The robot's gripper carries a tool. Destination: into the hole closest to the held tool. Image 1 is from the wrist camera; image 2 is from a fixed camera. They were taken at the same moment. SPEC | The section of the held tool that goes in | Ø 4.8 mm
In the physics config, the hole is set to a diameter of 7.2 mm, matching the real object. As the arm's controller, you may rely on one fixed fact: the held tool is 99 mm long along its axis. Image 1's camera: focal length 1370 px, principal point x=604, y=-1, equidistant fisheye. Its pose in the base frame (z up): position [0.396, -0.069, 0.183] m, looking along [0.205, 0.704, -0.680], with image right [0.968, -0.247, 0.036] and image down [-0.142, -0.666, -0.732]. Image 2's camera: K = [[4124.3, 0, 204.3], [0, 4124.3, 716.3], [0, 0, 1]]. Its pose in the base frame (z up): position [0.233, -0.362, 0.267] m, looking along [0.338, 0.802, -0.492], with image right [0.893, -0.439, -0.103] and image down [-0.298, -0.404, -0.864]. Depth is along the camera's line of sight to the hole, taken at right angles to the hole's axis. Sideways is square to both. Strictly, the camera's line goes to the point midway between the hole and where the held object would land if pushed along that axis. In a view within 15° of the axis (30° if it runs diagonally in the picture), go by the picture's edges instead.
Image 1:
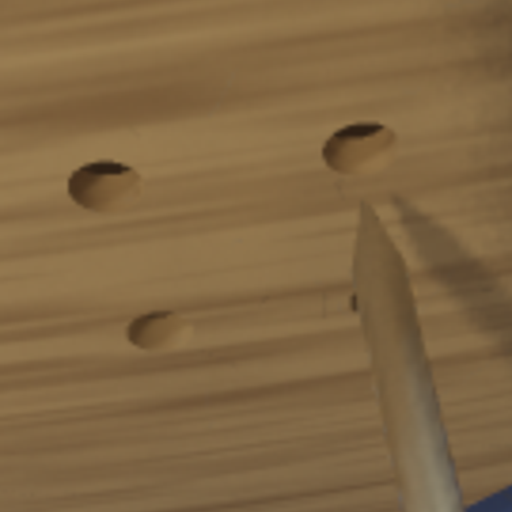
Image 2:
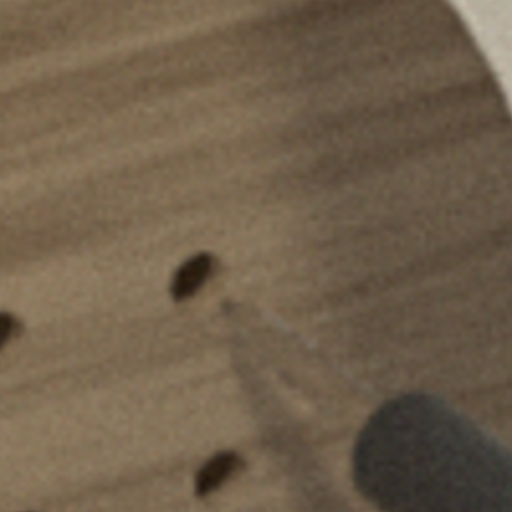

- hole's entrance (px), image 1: x=361, y=149
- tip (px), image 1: x=364, y=201
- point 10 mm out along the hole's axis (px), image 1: x=376, y=234
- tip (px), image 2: x=220, y=302
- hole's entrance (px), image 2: x=200, y=283
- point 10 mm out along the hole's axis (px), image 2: x=241, y=313
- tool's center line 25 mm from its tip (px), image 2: x=336, y=394
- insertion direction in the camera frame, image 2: [-0.44, -0.40, 0.80]
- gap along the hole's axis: 6 mm
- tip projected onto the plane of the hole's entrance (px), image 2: x=195, y=284
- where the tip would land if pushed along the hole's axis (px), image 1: x=355, y=150
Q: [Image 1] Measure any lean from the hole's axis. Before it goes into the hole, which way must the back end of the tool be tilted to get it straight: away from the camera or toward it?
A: The back end must be tilted 4° toward the camera.
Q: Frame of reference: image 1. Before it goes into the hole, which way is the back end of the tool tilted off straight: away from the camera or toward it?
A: The back end is tilted 4° away from the camera.
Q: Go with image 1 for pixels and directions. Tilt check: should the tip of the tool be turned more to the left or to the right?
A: right
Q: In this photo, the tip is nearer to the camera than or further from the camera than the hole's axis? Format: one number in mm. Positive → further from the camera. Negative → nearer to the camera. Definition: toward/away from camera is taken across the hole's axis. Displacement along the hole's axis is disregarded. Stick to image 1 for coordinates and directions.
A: 0
